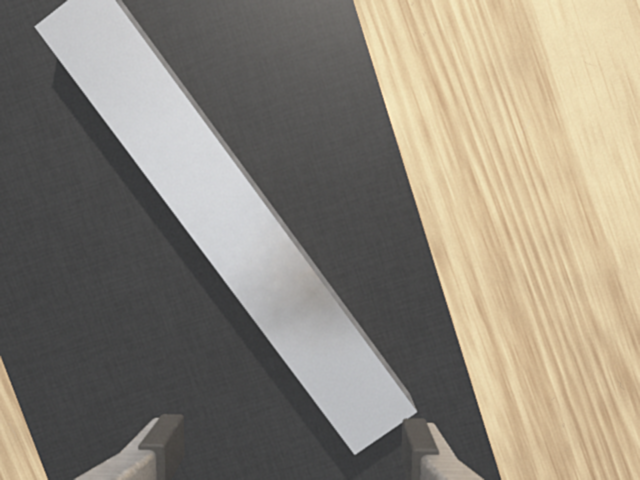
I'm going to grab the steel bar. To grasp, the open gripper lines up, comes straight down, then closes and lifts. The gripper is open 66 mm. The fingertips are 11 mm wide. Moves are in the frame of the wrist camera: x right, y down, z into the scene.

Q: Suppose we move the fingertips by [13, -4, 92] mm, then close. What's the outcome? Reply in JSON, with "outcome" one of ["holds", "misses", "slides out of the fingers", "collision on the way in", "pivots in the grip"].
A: {"outcome": "slides out of the fingers"}

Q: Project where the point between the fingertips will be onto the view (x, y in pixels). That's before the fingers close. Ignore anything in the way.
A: [330, 357]

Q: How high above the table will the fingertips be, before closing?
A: 19 mm
